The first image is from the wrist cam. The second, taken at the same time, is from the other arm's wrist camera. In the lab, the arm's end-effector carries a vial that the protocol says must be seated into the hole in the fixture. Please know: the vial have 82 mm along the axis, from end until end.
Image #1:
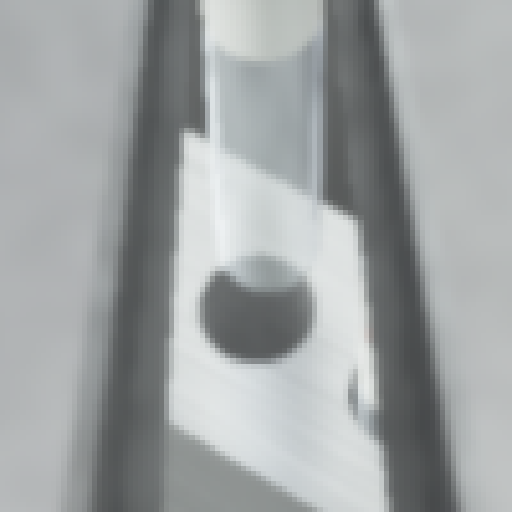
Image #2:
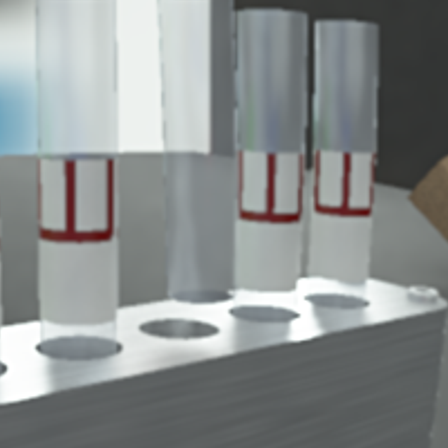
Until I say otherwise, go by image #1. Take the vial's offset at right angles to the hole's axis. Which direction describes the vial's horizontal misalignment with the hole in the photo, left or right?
Right

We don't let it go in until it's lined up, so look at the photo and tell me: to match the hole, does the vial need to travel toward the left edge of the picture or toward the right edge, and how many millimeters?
Toward the left edge, 1.4 mm

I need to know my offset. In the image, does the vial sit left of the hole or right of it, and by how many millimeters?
Right of it, 1.4 mm

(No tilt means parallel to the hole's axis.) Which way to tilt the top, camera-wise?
Away from the camera.

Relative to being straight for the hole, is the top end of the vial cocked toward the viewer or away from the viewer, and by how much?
Toward the viewer, 2°

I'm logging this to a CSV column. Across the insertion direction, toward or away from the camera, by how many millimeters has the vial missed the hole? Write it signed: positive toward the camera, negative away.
-3.5
